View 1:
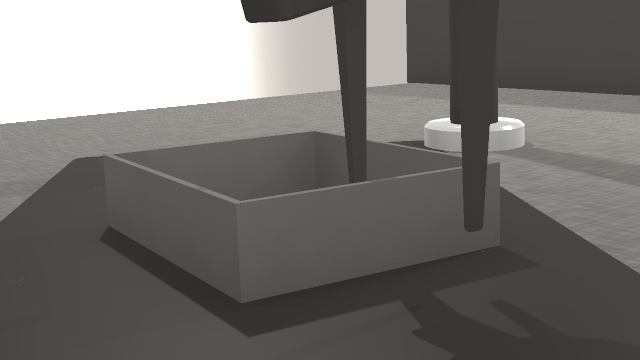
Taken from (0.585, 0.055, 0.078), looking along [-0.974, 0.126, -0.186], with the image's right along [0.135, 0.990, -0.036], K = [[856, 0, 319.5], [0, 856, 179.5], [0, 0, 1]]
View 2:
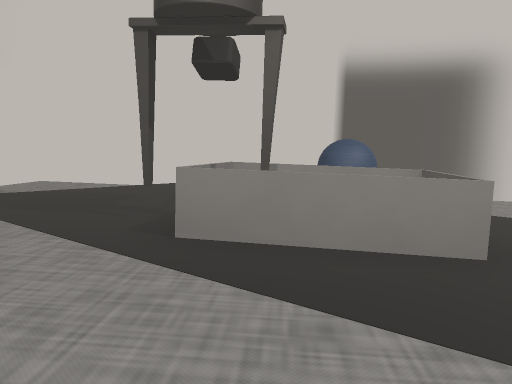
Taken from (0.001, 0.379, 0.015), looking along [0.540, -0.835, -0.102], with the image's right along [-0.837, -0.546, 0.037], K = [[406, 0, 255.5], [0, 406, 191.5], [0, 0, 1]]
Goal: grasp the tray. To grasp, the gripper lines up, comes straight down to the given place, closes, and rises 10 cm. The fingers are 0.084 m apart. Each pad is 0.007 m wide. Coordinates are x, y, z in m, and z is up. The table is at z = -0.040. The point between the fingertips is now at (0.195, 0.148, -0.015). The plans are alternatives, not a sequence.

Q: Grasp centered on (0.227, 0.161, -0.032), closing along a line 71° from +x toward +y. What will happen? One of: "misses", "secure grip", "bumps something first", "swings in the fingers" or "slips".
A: bumps something first

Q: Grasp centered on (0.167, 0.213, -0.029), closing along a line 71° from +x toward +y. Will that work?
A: Yes

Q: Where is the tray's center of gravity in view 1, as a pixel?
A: (288, 210)
